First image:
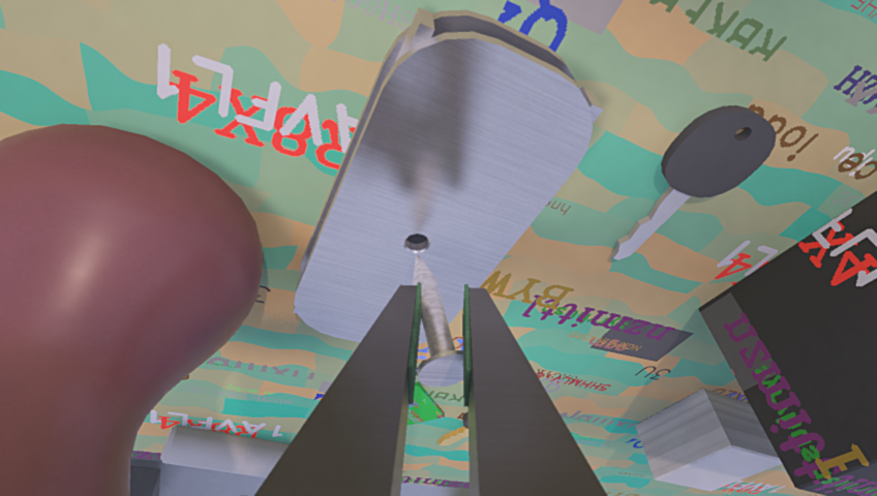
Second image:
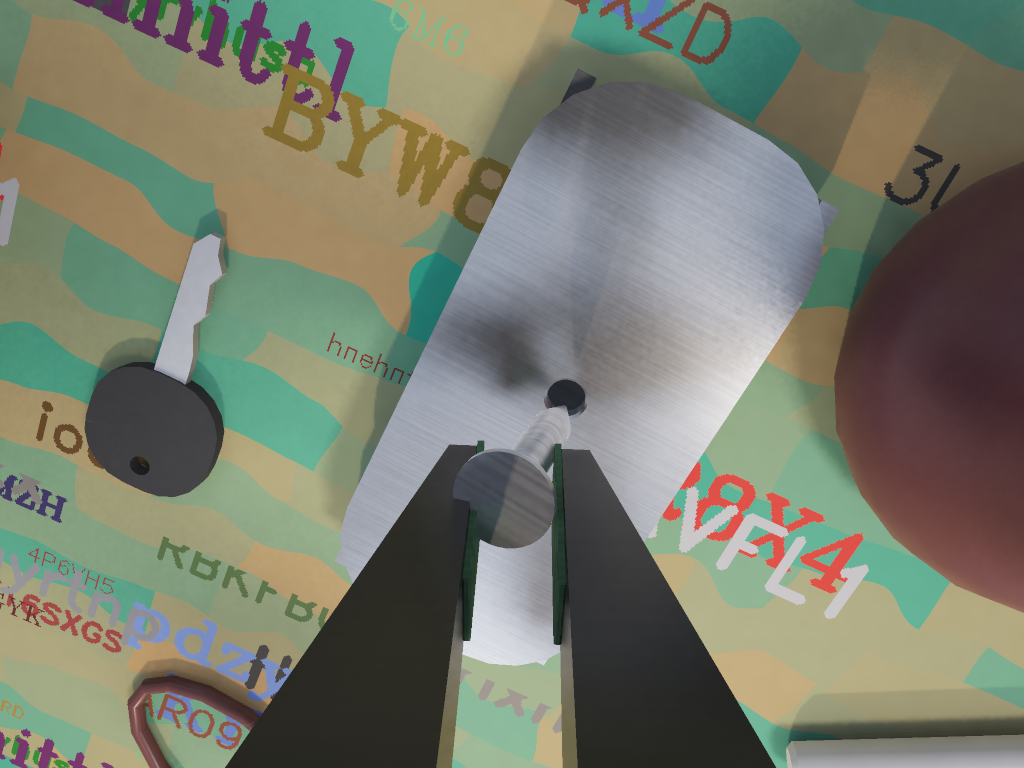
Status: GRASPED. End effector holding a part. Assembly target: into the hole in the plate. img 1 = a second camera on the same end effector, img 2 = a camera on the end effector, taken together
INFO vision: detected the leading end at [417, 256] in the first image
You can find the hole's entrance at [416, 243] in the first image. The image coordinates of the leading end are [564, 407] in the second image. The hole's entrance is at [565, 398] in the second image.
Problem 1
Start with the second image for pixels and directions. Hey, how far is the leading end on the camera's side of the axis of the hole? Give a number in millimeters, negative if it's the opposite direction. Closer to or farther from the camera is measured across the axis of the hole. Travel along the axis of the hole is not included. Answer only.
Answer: 0
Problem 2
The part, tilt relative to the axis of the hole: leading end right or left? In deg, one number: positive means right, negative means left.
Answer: 9
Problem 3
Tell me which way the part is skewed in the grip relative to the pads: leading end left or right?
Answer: right
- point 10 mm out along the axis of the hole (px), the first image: [417, 272]
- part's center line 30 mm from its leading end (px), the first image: [444, 358]
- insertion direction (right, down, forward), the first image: [-0.06, -0.71, 0.70]
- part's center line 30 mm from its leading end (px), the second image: [510, 489]
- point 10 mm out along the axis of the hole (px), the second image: [562, 422]
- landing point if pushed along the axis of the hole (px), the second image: [565, 398]
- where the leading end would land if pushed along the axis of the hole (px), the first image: [417, 243]
